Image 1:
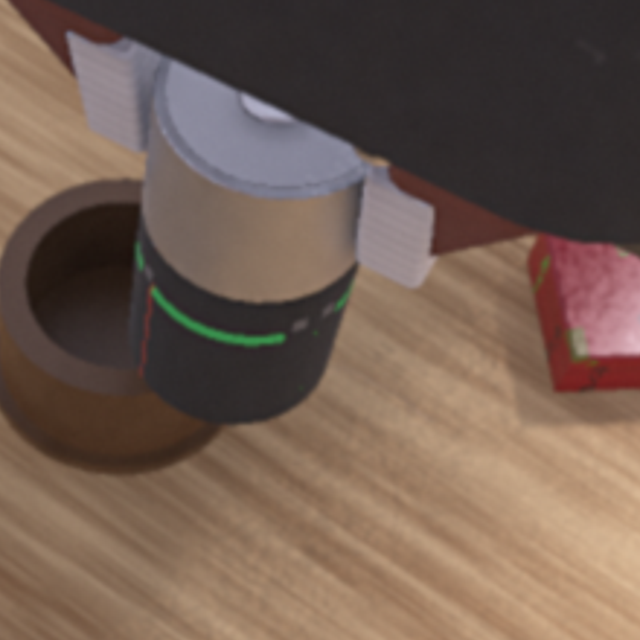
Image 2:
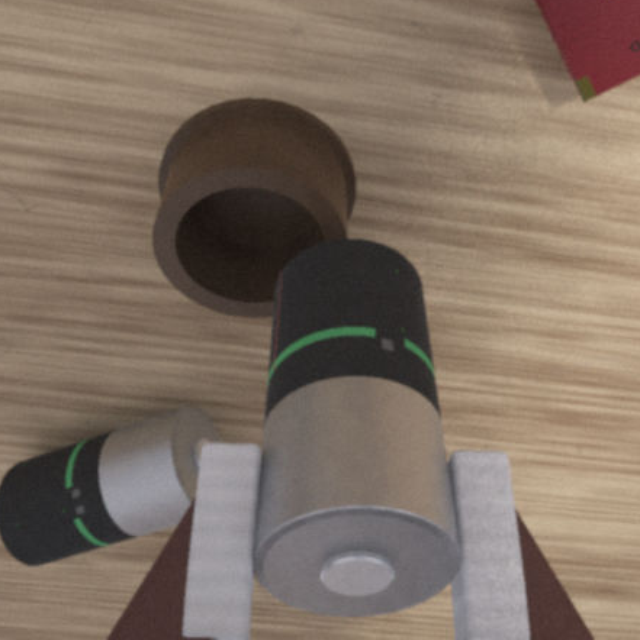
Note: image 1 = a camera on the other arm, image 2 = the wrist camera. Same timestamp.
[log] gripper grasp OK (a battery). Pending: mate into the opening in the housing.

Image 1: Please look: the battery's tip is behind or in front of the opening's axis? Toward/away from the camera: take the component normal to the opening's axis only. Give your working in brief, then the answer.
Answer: Image 1: tip at [229, 337], opening at [123, 283]
Image 2: tip at [349, 294], opening at [250, 248]
Let g be the gap along the axis, d the offset away from image 1's camera, and s the offset to the right in image 1
s ≈ 14.9 mm
In image 1 it looks -5.8 mm out along the axis: 0.53 g + 0.85 d - 0.05 s = -5.8
In image 2 it looks 6.0 mm out along the axis: 0.64 g - 0.68 d - 0.36 s = 6.0
Solving: g = 6.9 mm, d = -10.2 mm
So: In front
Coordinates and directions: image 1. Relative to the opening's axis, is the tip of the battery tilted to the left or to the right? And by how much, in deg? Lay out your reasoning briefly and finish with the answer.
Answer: Tip at [229, 337]
30 mm back along its center line: [257, 204]
If it were straight, that would be at [257, 204]
The difference has a component of 0.0 px to the right
At about 8.91 px/mm, that's 0.0 / 8.91 = 0.0 mm
Its tail end leans asin(0.0 / 30) = 0° that way
So: 0 degrees
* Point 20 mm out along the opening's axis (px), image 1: [130, 198]
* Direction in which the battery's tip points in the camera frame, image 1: [0.03, 0.44, 0.90]
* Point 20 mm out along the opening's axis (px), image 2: [240, 328]
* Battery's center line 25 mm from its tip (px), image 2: [352, 408]
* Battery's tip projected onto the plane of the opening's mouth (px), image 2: [348, 268]
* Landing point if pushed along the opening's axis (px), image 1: [224, 363]
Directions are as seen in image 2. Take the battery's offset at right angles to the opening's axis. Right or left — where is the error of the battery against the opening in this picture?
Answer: Right
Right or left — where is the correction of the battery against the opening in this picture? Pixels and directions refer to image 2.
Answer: Left
